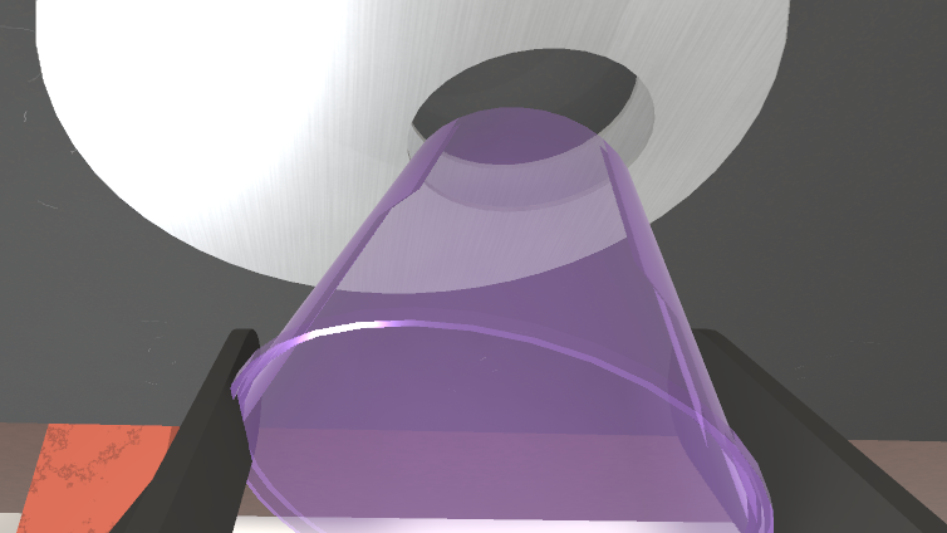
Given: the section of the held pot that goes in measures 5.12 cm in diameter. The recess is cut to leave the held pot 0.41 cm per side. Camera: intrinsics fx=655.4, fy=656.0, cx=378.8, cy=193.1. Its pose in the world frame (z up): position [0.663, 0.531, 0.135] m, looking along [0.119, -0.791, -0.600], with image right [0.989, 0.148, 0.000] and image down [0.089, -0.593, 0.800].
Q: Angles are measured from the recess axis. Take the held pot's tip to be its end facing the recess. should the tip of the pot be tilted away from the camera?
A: no
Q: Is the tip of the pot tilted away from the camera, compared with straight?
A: Yes
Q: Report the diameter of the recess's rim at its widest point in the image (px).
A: 250
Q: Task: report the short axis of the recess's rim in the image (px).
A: 158
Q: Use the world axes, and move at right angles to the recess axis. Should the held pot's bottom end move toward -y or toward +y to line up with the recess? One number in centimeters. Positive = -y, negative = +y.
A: 0.04
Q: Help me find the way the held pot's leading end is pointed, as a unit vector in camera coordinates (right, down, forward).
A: [0.25, -0.60, 0.76]
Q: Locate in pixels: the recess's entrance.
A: [527, 142]
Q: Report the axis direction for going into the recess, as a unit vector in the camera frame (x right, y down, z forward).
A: [0.00, -0.80, 0.60]
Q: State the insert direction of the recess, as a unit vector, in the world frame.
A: [0.00, 0.00, -1.00]
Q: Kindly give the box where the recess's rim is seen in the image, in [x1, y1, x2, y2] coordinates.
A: [407, 48, 654, 211]
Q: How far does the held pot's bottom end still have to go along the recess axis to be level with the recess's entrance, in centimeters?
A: 2.04 cm
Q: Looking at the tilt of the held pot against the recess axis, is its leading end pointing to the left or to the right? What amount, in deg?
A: 10.2° right
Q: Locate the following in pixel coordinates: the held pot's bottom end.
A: [515, 206]
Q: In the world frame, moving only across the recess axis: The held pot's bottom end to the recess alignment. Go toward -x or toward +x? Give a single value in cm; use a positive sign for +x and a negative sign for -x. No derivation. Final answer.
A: 0.59
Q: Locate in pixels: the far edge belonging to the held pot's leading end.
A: [523, 287]
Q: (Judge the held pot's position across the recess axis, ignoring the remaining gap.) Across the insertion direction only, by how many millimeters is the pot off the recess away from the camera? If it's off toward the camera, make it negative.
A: -2.8 mm
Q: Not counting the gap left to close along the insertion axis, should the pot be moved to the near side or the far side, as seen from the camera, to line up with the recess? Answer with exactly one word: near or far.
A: far
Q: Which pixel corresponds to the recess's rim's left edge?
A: [410, 162]
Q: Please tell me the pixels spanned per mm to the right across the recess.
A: 4.2
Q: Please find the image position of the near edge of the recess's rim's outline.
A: [514, 52]
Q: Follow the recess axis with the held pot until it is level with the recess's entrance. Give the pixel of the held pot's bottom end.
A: [504, 138]
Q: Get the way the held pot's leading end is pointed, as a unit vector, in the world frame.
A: [0.29, -0.21, -0.94]
